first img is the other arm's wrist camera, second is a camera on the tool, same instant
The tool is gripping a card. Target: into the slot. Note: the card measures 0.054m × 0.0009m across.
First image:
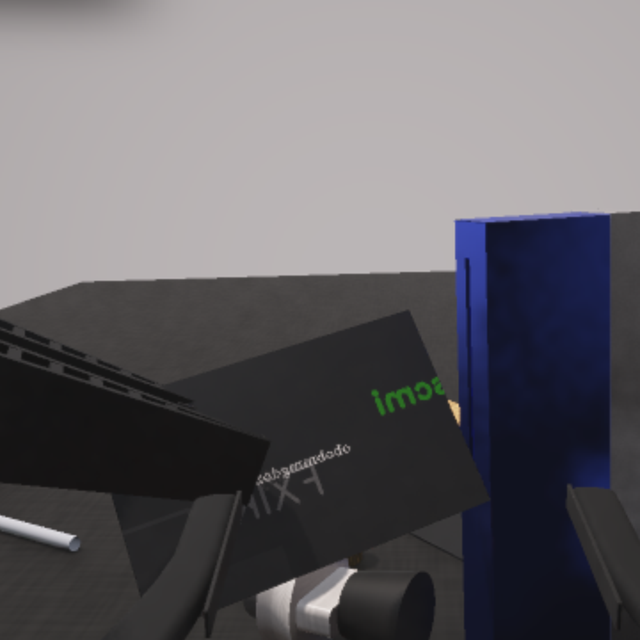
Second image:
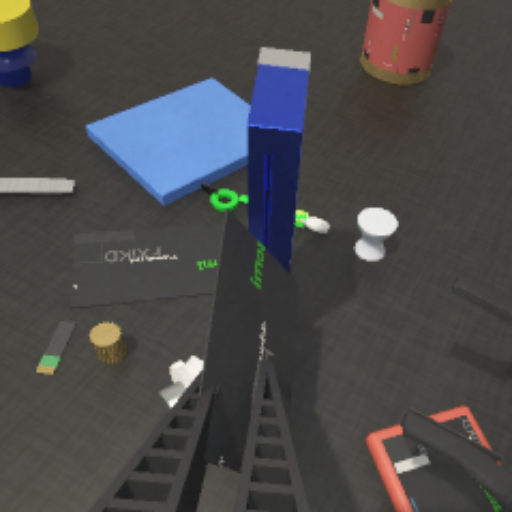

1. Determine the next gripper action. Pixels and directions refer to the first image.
Swing the card's tail end 10° toward the top of the picture and 2° to the near side, pivoting on its tip. Turn it 31° clockwise, as seen from its tail end. Move the card 9.3 mm toward the top of the picture and 1.7 mm to the near side. Then slide it straight in.
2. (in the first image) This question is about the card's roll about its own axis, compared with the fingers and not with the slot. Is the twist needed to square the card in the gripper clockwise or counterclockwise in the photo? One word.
clockwise
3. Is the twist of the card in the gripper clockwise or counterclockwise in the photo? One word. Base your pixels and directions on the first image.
counterclockwise
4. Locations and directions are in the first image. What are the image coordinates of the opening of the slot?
(469, 362)
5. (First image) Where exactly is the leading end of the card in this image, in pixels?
(448, 401)
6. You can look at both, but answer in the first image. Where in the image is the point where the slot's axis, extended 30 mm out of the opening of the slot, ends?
(362, 376)
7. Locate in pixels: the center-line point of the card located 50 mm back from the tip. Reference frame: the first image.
(266, 465)
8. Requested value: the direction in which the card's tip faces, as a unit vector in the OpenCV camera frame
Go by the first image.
[0.91, -0.27, 0.33]
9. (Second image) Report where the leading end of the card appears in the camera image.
(266, 250)
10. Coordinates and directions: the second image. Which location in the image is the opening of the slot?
(266, 219)
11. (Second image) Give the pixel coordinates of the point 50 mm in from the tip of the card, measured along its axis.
(254, 370)
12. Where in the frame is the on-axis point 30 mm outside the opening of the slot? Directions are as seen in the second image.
(258, 278)
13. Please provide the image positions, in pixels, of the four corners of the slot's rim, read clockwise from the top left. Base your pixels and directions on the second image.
(266, 158), (270, 158), (266, 267), (263, 267)
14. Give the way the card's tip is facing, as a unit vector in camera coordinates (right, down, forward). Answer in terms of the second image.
[0.06, -0.93, 0.37]
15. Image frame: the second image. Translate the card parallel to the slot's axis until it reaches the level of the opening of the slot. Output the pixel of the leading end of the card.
(268, 237)
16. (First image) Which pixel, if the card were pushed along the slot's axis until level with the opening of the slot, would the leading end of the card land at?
(471, 398)
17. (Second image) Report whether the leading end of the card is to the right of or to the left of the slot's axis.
right
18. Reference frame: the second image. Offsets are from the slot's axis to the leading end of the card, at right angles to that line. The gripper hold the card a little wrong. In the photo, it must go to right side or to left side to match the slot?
Left side
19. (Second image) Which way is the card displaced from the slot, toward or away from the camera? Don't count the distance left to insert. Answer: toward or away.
away
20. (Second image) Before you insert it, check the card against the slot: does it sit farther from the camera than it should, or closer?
Farther
